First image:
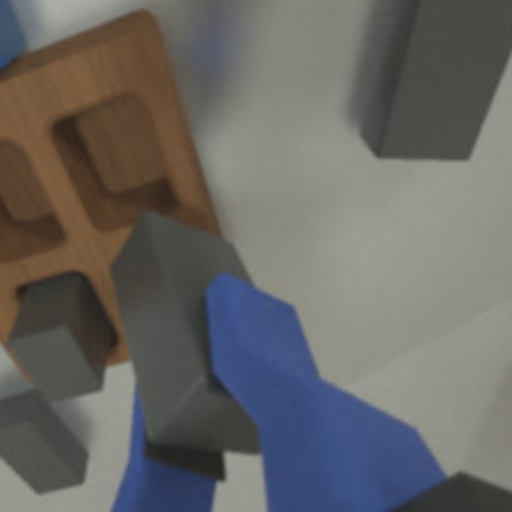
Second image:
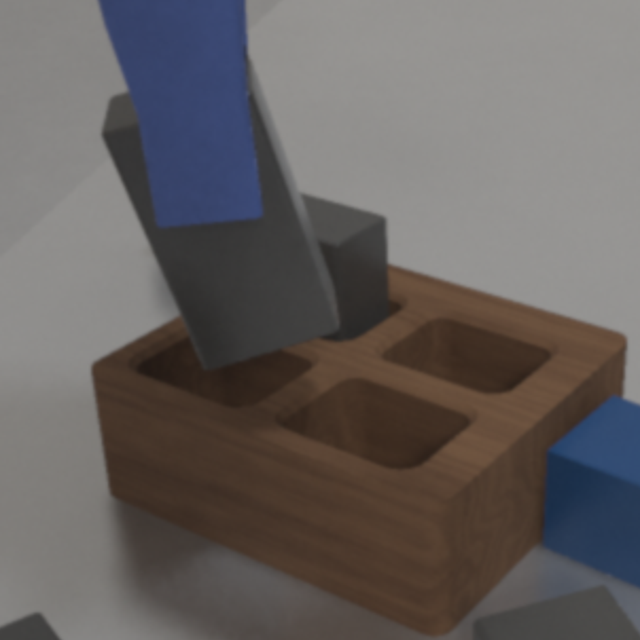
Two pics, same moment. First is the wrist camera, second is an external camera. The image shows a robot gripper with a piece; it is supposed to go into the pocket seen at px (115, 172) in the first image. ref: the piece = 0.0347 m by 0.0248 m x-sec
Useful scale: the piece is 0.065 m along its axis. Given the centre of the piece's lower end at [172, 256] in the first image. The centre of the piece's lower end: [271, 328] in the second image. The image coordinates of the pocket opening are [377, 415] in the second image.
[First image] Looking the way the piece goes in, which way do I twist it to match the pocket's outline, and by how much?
Clockwise, 42°
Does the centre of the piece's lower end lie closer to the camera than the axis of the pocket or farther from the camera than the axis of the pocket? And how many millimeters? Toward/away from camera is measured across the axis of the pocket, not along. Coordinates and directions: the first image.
14 mm farther
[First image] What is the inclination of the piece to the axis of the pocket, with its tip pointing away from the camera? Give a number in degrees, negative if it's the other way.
-4
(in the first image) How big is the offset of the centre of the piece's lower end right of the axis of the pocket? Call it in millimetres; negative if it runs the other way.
+22
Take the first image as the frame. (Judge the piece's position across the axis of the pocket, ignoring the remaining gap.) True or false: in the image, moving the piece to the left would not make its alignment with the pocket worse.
True
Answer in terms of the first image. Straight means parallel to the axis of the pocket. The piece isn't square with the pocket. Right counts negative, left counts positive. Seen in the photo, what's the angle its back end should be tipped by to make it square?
14°
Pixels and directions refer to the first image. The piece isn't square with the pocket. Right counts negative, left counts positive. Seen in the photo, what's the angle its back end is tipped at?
-14°
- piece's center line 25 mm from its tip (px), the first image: [191, 308]
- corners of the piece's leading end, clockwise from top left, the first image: [144, 209], [233, 244], [195, 296], [109, 269]
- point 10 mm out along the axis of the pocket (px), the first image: [112, 185]
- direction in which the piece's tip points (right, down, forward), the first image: [-0.22, -0.71, 0.67]
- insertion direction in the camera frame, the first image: [0.01, -0.65, 0.76]
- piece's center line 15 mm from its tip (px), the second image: [251, 278]
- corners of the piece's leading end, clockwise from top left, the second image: [208, 324], [332, 287], [338, 332], [206, 371]
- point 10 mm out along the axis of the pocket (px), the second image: [376, 383]
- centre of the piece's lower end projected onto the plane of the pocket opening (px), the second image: [277, 413]
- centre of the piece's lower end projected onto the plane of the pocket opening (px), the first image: [173, 219]
